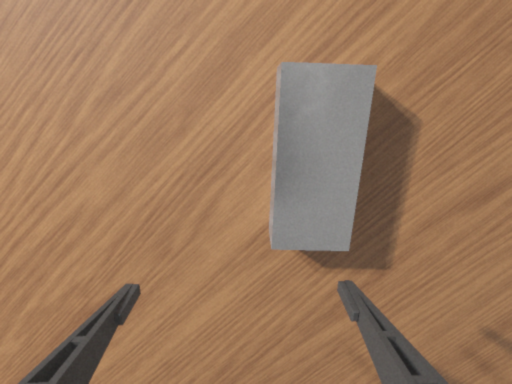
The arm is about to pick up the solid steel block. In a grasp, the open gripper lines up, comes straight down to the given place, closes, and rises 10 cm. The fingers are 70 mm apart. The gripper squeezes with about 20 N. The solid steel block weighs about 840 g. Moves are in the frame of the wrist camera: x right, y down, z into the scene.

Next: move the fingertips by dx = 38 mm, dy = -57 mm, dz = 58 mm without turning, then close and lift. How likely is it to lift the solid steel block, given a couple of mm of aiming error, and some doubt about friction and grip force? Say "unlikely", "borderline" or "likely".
likely
